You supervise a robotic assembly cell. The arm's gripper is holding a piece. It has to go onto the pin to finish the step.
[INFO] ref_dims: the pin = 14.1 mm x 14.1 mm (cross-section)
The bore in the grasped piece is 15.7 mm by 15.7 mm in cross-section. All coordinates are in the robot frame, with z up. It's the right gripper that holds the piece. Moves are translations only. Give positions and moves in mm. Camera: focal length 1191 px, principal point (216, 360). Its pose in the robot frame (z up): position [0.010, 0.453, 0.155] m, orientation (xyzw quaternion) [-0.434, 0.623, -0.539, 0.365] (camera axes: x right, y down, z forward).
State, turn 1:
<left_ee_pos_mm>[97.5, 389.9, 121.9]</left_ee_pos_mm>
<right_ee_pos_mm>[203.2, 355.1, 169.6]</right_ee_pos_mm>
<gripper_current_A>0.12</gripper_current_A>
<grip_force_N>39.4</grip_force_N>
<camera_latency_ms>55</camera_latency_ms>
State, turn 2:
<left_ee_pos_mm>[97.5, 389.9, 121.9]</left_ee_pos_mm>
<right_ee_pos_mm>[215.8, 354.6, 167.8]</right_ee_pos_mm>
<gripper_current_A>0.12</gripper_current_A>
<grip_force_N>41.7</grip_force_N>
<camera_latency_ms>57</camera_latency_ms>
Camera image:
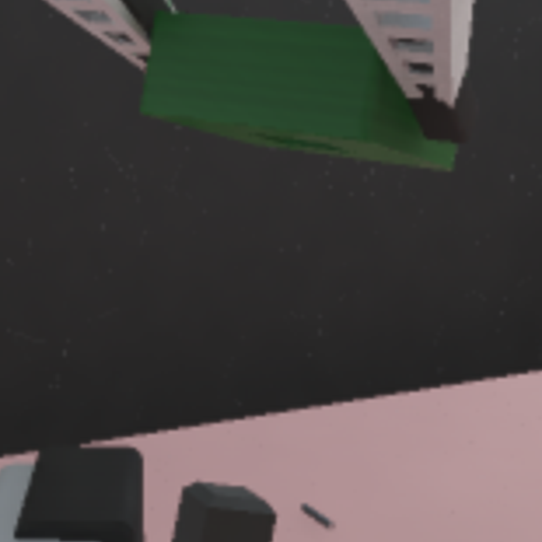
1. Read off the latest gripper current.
0.12 A
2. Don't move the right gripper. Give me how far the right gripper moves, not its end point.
[0.0, 0.0, 0.0]
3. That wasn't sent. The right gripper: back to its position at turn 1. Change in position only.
[-12.6, 0.5, 1.8]
